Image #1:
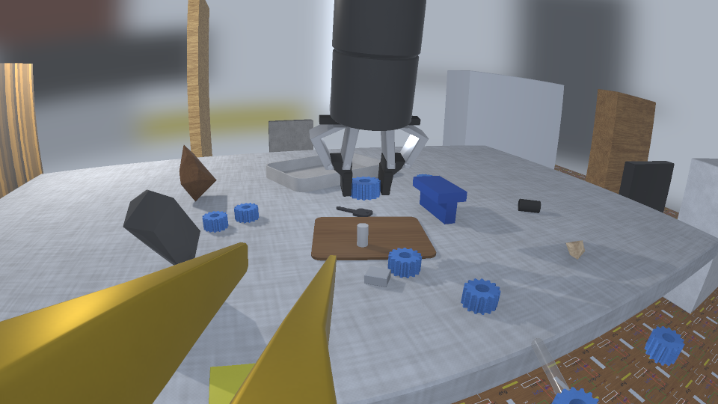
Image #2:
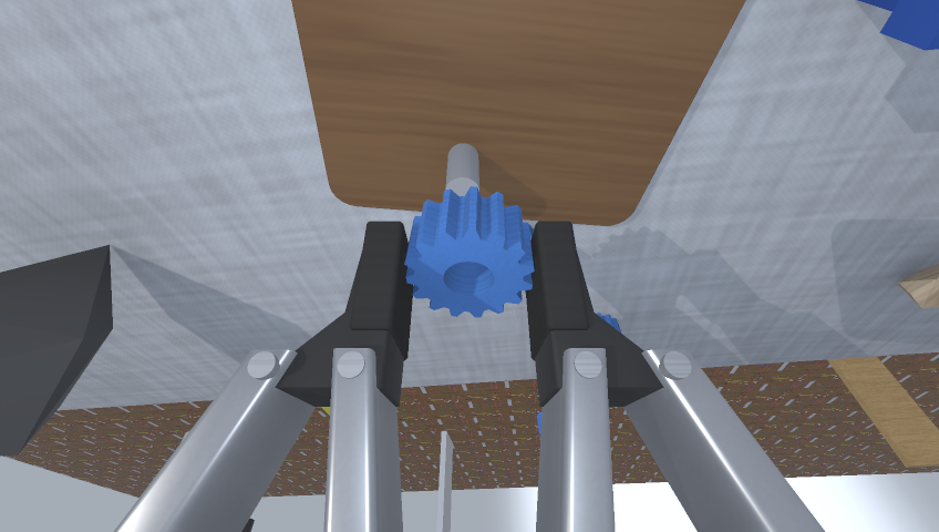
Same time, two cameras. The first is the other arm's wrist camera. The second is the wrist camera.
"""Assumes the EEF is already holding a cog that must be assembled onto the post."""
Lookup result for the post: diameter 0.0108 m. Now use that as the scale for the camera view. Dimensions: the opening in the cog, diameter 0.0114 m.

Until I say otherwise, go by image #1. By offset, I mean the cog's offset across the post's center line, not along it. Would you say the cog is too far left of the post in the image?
No
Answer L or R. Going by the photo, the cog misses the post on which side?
R
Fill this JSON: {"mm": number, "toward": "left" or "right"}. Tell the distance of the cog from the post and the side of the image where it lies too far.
{"mm": 1, "toward": "right"}
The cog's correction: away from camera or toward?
Toward the camera.
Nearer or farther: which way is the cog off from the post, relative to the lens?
Farther
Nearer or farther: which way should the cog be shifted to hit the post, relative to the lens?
Nearer
